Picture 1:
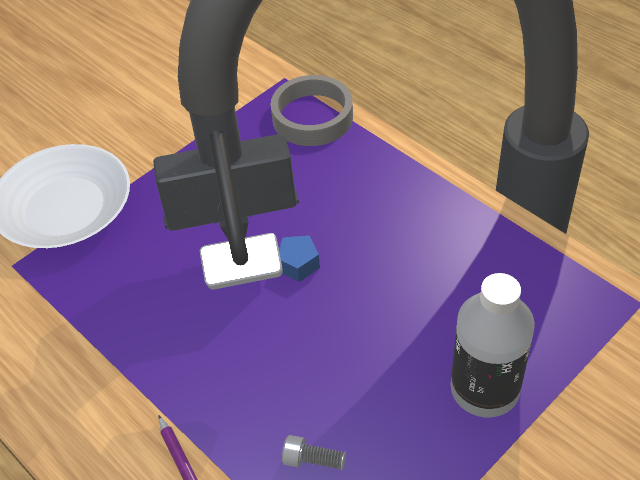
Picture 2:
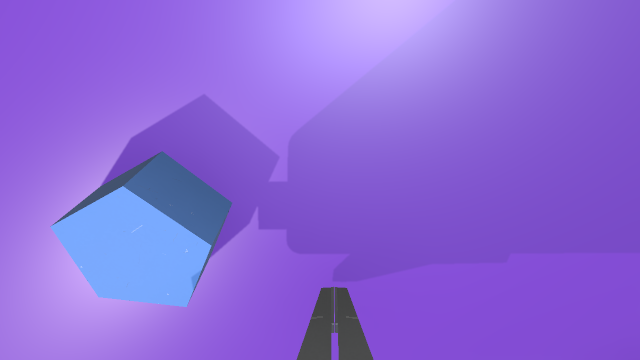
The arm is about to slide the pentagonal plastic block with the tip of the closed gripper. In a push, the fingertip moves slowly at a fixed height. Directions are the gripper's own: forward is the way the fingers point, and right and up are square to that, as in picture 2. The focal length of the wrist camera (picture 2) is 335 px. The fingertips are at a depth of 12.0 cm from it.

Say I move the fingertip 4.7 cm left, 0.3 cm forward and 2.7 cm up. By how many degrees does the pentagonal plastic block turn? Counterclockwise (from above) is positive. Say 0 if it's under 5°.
0

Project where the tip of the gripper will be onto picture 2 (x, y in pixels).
[189, 231]

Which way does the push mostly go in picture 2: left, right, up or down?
left

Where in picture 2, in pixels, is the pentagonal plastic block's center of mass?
[153, 232]
